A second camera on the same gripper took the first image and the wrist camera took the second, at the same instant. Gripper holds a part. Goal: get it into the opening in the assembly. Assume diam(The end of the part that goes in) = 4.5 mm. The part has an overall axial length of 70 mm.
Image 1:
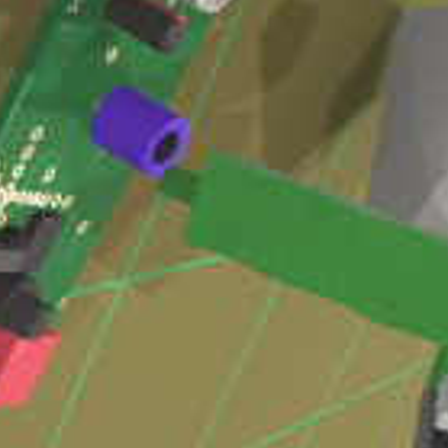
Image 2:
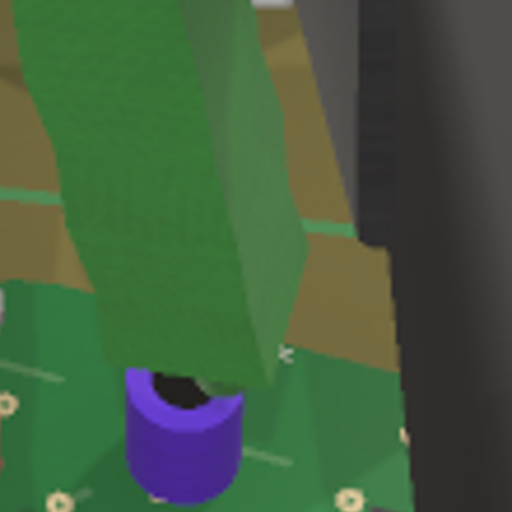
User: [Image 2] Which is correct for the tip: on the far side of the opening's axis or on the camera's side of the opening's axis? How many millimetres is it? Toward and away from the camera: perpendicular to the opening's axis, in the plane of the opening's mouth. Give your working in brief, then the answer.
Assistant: Image 2: tip at (225, 372), opening at (185, 379)
Image 1: tip at (169, 179), opening at (165, 148)
Let g be the gap along the axis, d the offset away from image 2's camera, and s the offset to the right in image 2
s ≈ 2.9 mm
In image 2 it looks 0.6 mm out along the axis: 0.6 g + 0.8 d - 0.01 s = 0.6
In image 1 it looks 2.4 mm out along the axis: 0.89 g + 0.41 d + 0.18 s = 2.4
Solving: g = 2.7 mm, d = -1.2 mm
Answer: camera's side, 1.2 mm

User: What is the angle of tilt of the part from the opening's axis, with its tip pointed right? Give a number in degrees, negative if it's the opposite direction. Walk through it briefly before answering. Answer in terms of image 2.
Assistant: Tip at (225, 372)
30 mm back along its center line: (154, 78)
If it were straight, that would be at (239, 72)
The difference has a component of 84.7 px left
At about 15.58 px/mm, that's 84.7 / 15.58 = 5.4 mm
Its tail end leans asin(5.4 / 30) = 10° that way, so its tip points right
Answer: 10

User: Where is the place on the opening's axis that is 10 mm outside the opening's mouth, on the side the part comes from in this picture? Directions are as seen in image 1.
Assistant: (228, 187)

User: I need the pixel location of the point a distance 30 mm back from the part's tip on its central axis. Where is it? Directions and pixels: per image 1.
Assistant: (375, 262)

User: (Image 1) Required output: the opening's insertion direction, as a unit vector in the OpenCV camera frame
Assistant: [-0.83, -0.52, 0.20]

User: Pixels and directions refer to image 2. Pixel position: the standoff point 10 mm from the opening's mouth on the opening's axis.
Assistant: (188, 288)

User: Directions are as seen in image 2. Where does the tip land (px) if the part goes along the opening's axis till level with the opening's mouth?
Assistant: (224, 397)

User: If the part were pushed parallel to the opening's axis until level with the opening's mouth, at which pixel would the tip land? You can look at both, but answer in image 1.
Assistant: (152, 169)

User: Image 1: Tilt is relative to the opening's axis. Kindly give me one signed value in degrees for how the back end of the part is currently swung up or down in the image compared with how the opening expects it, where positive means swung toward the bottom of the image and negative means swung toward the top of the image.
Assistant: -9°

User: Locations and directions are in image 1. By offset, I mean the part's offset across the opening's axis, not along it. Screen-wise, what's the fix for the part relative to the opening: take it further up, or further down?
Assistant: Take it further up on the screen.
